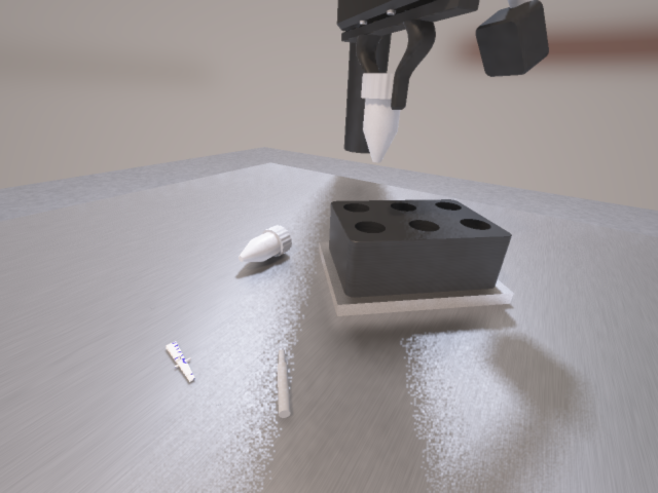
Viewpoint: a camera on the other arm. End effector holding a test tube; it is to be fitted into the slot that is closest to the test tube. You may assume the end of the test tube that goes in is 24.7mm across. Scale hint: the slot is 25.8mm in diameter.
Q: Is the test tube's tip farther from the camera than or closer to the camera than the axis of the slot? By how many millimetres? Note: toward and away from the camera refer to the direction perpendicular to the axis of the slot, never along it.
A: Hard to tell from this view: probably between 5 mm closer and 5 mm farther. I'd look again from closer, or from another side.
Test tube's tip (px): (376, 161)
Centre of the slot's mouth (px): (370, 227)
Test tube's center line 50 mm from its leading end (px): (384, 87)
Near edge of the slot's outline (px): (369, 233)
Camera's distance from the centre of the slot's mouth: 25.8 cm
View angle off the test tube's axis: 79 degrees
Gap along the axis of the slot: 53 mm
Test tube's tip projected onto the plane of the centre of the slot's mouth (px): (370, 227)
